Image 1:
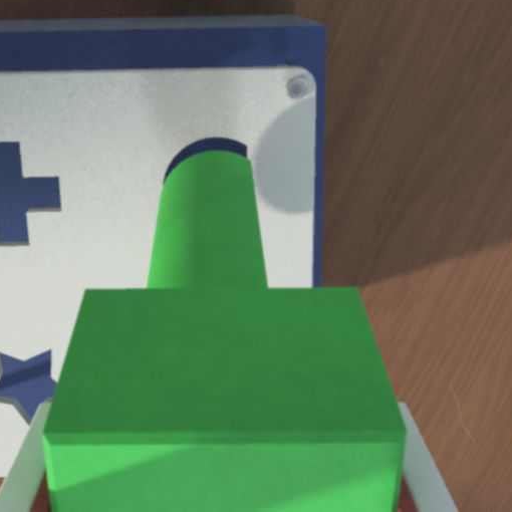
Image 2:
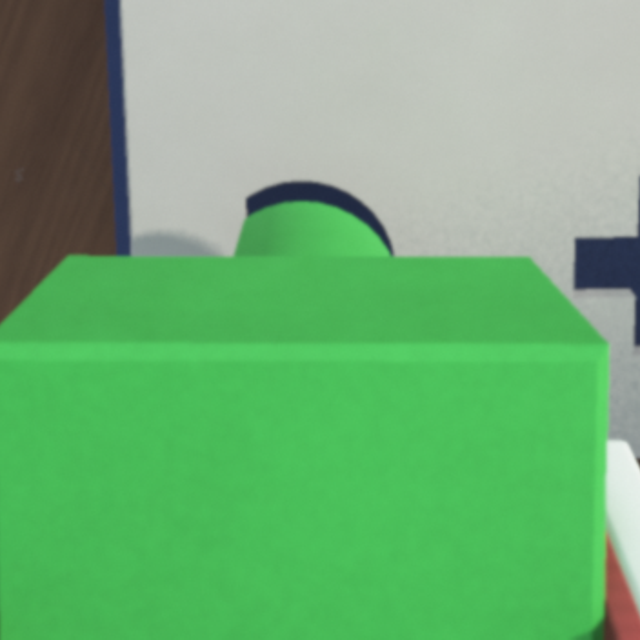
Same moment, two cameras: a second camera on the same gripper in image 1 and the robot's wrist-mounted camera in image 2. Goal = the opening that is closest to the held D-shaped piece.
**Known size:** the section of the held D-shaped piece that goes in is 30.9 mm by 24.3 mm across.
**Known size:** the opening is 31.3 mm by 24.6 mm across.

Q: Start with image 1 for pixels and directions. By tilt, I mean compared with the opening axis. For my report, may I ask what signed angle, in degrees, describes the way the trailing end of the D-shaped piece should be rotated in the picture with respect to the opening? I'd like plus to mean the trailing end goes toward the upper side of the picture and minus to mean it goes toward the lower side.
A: +7°
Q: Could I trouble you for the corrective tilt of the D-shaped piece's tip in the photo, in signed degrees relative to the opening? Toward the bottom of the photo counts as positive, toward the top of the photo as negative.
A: +7°
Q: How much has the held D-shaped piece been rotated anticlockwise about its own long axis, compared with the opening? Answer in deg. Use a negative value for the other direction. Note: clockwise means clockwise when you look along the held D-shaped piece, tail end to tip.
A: -1
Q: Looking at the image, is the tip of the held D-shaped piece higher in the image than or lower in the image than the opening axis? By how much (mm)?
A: Lower, 0.2 mm
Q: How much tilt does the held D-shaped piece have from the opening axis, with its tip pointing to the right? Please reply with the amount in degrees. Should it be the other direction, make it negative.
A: 0
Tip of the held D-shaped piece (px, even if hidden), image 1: (217, 204)
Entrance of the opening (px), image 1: (216, 191)
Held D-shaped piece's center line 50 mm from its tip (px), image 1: (219, 295)
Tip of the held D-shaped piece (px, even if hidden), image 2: (301, 300)
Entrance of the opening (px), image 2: (301, 272)
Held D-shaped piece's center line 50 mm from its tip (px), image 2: (299, 382)
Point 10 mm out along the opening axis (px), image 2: (301, 292)
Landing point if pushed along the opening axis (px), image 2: (300, 271)
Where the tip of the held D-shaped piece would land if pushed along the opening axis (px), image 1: (217, 191)
